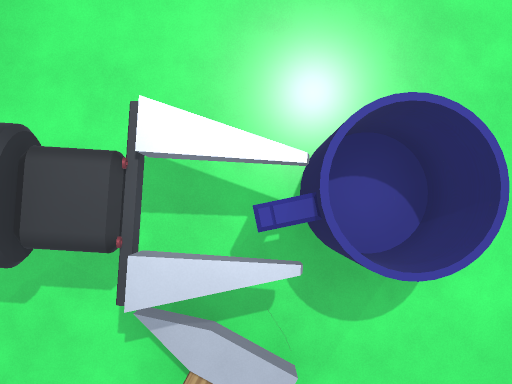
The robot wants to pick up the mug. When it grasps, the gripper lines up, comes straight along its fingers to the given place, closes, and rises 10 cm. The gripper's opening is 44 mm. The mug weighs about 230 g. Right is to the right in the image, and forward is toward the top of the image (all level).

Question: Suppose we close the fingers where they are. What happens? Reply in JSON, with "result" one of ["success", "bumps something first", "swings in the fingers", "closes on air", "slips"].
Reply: {"result": "success"}
